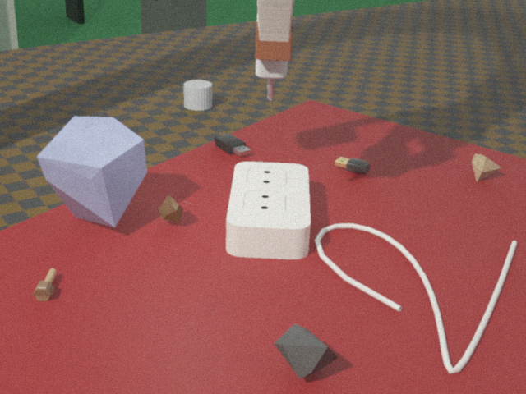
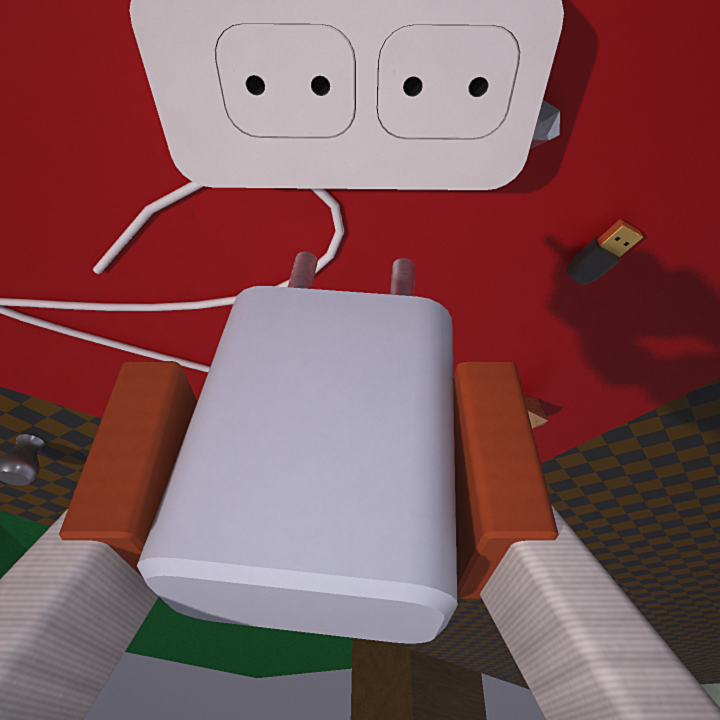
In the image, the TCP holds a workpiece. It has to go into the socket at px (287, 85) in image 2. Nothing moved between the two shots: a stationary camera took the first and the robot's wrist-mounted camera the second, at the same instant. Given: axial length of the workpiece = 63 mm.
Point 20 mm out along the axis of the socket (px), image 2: (280,118)
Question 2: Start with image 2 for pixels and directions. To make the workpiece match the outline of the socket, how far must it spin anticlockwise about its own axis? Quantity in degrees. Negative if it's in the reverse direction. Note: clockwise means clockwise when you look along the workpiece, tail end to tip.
0
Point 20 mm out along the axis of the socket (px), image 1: (265,177)
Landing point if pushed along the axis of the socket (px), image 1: (266,189)
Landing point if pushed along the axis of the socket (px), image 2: (361,87)
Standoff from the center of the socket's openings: 78 mm
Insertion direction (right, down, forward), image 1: [-0.04, 0.90, 0.44]
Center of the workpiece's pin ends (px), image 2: (355,262)
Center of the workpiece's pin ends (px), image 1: (270,94)
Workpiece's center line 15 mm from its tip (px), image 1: (271,74)
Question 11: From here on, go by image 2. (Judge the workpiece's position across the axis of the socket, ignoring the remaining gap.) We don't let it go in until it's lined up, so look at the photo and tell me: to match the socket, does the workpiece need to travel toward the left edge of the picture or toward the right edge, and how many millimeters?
Toward the left edge, 21 mm
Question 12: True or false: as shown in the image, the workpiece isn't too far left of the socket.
True
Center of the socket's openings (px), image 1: (264,202)
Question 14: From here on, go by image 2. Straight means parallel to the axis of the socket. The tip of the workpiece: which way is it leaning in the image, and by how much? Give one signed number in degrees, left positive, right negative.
-5°
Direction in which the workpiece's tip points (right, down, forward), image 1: [-0.03, 0.86, 0.51]
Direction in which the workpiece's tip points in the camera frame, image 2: [0.10, -0.76, 0.64]
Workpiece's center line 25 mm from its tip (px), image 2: (339,360)
